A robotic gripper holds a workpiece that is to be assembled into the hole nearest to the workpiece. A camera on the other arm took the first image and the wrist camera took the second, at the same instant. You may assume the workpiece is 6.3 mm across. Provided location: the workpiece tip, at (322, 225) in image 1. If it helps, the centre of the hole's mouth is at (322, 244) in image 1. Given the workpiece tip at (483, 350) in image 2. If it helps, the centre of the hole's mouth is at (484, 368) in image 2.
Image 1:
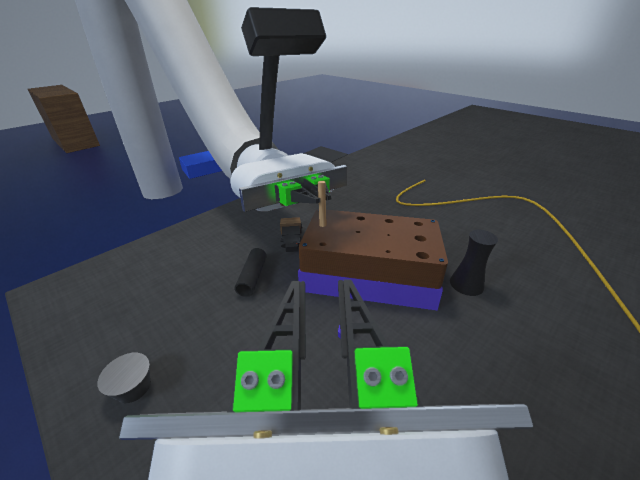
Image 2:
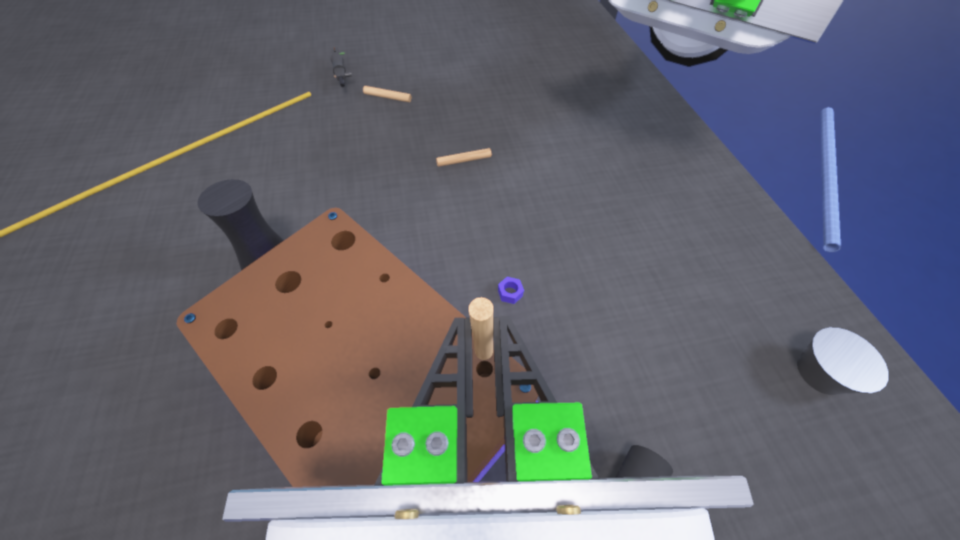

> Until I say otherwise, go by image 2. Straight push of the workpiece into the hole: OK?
No. Tilt the workpiece's back end 4° away from the camera, pivoting on its tip. Then guide it straight in.

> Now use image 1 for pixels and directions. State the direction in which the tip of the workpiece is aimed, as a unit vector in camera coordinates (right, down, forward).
[0.03, 0.89, 0.46]

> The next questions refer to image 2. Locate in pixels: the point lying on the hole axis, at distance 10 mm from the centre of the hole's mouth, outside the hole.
(484, 360)

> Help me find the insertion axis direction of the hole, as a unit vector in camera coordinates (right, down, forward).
[0.02, 0.52, 0.85]

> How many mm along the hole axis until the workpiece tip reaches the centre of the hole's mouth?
20.4 mm

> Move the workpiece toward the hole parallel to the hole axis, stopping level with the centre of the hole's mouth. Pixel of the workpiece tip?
(484, 368)

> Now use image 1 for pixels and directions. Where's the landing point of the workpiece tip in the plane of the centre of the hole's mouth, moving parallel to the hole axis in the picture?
(322, 244)

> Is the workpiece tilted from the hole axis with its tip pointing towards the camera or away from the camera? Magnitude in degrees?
Towards, 4°

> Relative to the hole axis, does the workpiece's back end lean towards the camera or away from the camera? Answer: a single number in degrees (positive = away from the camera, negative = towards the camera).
4

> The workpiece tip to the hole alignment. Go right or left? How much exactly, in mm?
0.0 mm
